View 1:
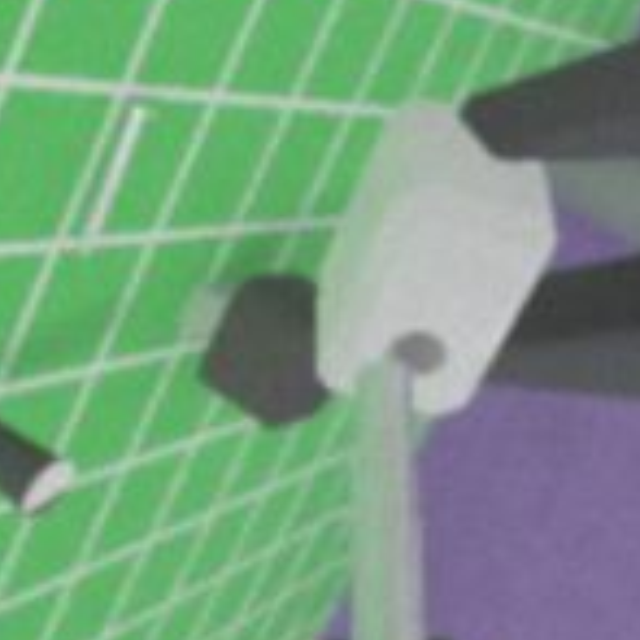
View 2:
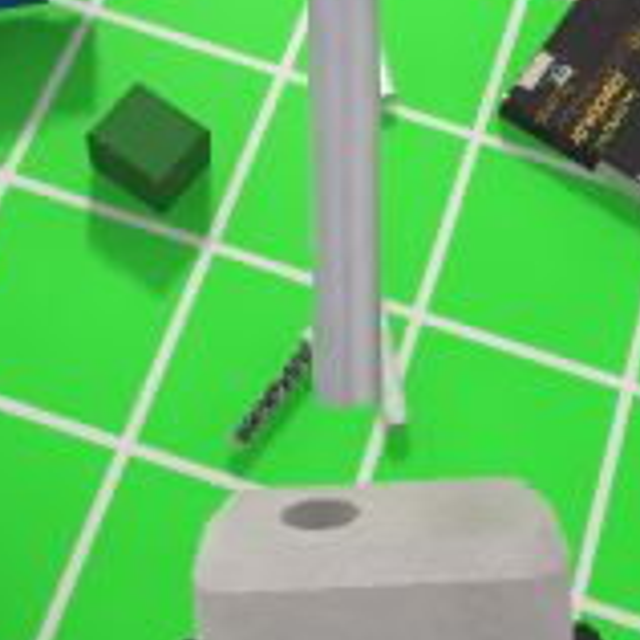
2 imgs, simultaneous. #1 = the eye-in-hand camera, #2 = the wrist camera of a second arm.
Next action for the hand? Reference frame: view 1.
Swing the gripped dowel's back end 3 degrees away from the camera, pivoting on its tip. Move the gripped dowel 3.1 mm right and 3.9 mm away from the camera. Then slide it straight in.
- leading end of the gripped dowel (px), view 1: (383, 380)
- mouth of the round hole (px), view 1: (417, 354)
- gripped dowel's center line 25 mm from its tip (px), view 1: (387, 605)
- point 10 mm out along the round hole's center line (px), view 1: (421, 431)
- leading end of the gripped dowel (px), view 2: (347, 397)
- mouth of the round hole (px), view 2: (319, 513)
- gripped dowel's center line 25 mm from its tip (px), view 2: (344, 59)
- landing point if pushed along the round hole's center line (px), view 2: (352, 490)
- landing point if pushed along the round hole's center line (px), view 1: (382, 325)
